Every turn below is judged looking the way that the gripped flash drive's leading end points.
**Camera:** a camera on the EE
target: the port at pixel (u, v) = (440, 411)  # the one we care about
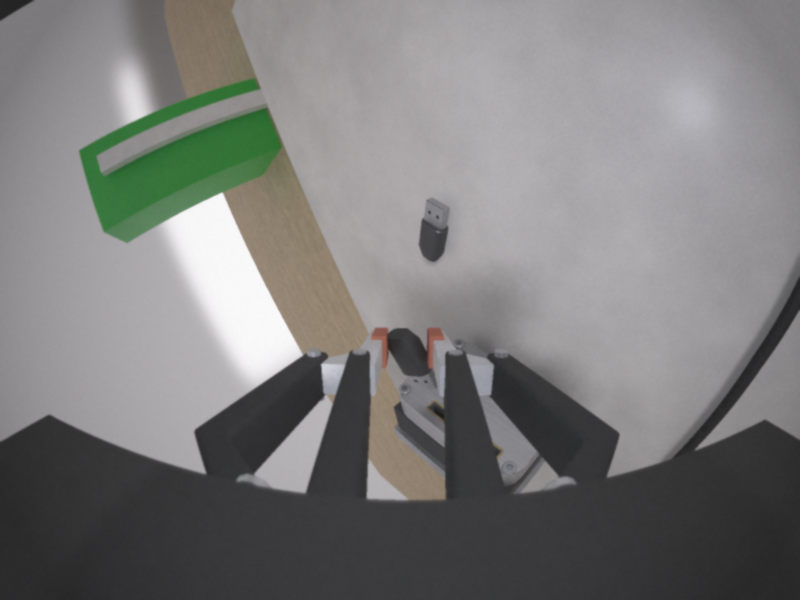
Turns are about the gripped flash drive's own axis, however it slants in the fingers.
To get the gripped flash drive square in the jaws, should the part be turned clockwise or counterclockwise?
Counterclockwise
